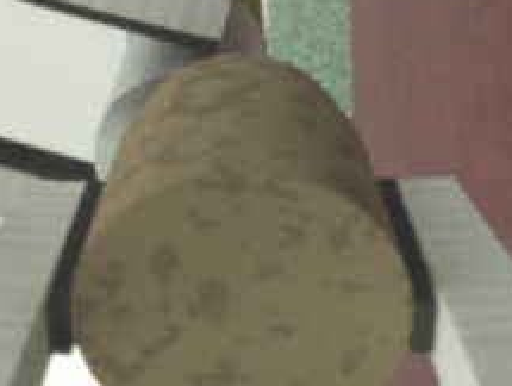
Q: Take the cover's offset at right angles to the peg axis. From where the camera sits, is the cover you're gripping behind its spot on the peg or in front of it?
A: In front
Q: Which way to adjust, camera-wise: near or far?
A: Far.
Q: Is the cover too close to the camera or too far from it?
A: Too close
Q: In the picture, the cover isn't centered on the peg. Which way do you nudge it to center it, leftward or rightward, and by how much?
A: Leftward, 7.6 mm
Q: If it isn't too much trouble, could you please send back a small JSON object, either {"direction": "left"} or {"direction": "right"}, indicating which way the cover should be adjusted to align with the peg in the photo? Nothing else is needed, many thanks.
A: {"direction": "left"}
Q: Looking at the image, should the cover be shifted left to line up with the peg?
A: Yes
